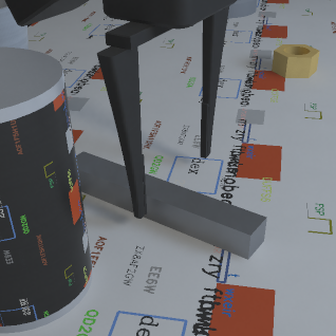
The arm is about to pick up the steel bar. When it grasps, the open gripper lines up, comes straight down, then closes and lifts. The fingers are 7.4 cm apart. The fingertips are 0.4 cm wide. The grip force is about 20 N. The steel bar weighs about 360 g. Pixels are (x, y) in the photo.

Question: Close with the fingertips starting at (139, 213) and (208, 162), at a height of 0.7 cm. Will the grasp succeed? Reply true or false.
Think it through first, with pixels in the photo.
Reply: Way in: clear.
The fingers overlap it by 1.0 cm from their tips.
Width at the pads: 1.9 cm
Once gripped, the pads press on it head-on.
Weight: about 360 g
Center of mass: (157, 200), 0.1 cm horizontally from the middle of where it's gripped
The pads can hold that.
Answer: true
